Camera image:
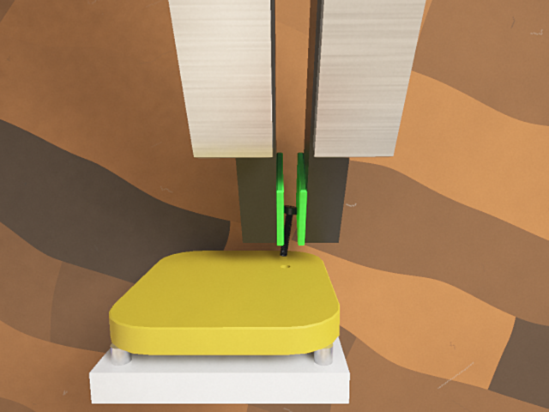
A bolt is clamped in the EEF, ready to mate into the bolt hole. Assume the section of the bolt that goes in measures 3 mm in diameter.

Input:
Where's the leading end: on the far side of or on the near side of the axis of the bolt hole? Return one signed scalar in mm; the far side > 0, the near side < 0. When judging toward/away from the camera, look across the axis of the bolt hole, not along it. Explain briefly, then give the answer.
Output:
Leading end at (283, 255), bolt hole at (285, 266)
Gap along the axis ≈ 2.2 mm
Pushed straight in, it lands at (283, 261)
Its miss has a component of 5.3 px to the far side
Scale that way ≈ 0.77 px/mm
Offset = 5.3 / 0.77 = 6.9 mm
Final answer: +6.9

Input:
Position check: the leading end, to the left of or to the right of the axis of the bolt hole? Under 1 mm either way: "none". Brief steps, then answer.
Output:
Leading end at (283, 255), bolt hole at (285, 266)
Gap along the axis ≈ 2.2 mm
Pushed straight in, it lands at (283, 261)
Its miss has a component of 2.0 px left
Scale that way ≈ 2.67 px/mm
Offset = 2.0 / 2.67 = 0.7 mm
Final answer: none

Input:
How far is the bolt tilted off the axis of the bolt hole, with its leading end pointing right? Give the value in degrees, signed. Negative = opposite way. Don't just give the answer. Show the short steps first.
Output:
Leading end at (283, 255)
10 mm back along its center line: (287, 230)
If it were straight, that would be at (283, 229)
The difference has a component of 3.9 px right
At about 2.64 px/mm, that's 3.9 / 2.64 = 1.5 mm
Its tail end leans asin(1.5 / 10) = 9° that way, so its leading end points left
Final answer: -9

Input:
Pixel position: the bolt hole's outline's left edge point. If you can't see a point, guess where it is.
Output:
(280, 266)

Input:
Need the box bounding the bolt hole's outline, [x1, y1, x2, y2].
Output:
[280, 265, 290, 268]

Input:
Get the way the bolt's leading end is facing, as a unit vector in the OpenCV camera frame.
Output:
[-0.14, 0.98, 0.16]

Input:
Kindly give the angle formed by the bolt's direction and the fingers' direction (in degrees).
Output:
32°

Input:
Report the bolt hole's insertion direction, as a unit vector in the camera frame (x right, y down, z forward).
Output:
[0.00, 0.99, 0.15]
